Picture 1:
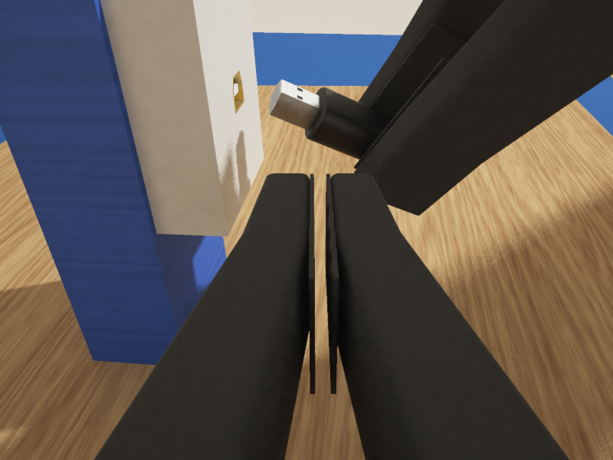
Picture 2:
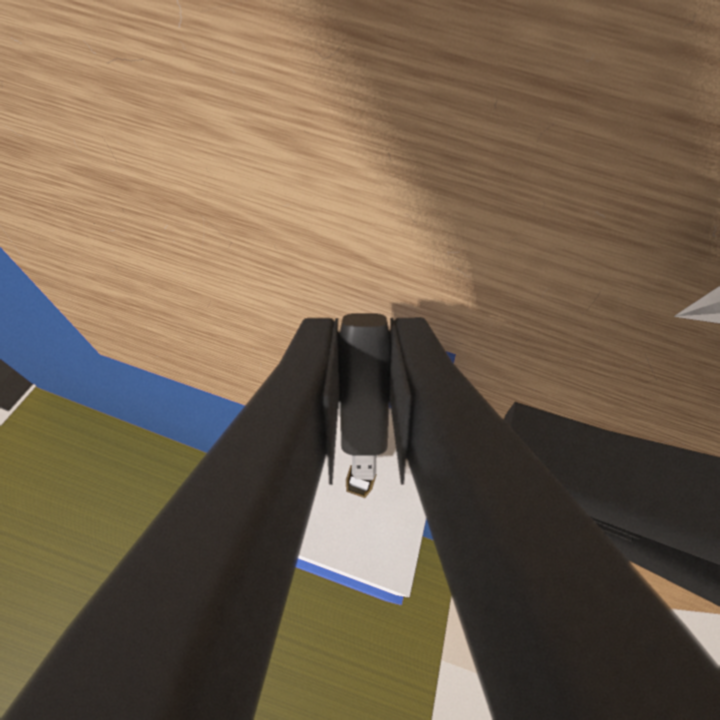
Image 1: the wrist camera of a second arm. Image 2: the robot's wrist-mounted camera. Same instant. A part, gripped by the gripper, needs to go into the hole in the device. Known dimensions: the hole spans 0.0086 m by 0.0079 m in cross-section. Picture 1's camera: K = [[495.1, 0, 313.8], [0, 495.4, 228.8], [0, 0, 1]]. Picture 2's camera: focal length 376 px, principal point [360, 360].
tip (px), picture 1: [274, 95]
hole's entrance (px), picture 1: [238, 91]
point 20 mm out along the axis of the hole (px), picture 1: [311, 91]
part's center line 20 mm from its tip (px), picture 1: [338, 122]
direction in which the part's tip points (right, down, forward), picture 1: [-0.88, -0.29, -0.37]
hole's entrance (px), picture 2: [359, 482]
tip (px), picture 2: [364, 471]
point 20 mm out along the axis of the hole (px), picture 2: [366, 467]
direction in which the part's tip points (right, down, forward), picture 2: [0.00, 0.88, 0.47]
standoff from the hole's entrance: 10 mm
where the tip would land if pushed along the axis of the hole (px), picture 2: [360, 479]
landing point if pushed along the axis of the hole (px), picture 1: [238, 95]
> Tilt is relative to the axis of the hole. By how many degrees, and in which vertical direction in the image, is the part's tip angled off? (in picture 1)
22° up
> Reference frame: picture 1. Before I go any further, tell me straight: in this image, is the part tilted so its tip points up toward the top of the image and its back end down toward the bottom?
Yes
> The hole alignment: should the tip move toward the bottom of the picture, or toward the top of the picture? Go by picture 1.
up
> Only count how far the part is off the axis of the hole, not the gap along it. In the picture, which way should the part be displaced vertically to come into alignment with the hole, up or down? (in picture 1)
Up
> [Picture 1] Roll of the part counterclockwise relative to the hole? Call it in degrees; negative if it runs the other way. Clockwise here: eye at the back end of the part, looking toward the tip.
16
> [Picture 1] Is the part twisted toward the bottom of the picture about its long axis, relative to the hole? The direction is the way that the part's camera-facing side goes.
yes
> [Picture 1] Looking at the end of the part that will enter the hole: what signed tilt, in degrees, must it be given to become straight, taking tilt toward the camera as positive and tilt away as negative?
-25°
